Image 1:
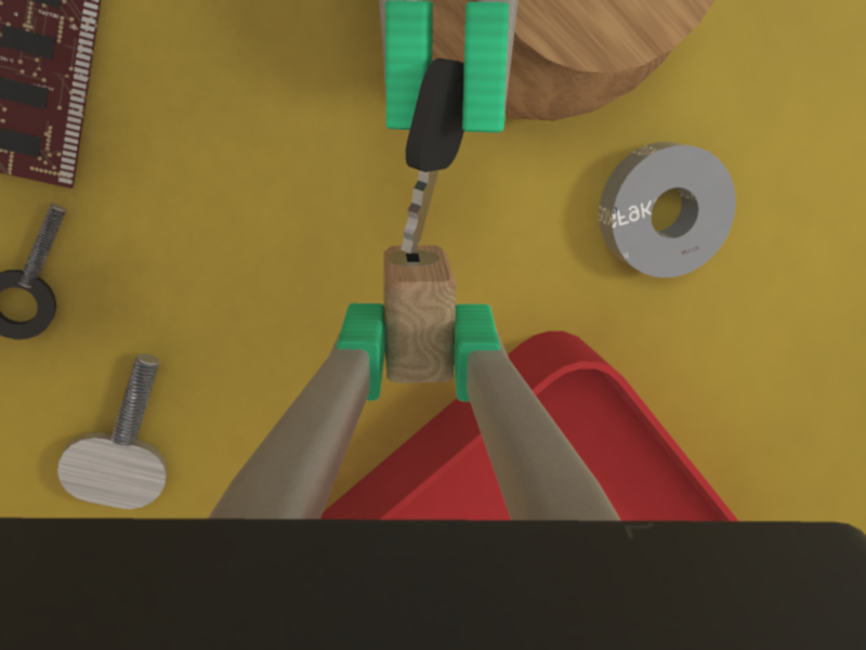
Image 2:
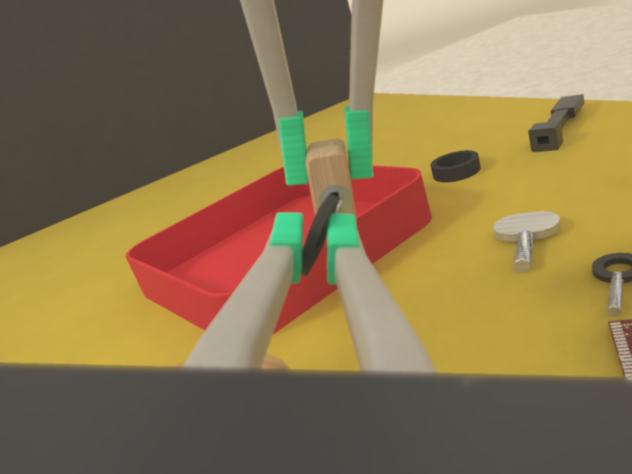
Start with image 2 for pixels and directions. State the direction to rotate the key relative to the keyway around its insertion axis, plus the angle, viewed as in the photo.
counterclockwise, 28°
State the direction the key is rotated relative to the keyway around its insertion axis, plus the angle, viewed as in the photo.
clockwise, 28°
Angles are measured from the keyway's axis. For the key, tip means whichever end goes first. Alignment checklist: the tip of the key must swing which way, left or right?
left
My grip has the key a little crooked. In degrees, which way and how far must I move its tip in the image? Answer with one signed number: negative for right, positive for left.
14°
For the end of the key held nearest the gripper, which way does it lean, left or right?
left
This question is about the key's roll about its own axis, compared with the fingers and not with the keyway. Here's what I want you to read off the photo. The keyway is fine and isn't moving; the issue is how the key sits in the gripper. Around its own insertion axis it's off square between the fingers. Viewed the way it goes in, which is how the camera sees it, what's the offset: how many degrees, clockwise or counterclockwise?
17 degrees clockwise
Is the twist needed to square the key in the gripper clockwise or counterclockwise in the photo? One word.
counterclockwise
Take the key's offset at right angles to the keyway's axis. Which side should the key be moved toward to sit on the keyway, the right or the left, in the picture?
left
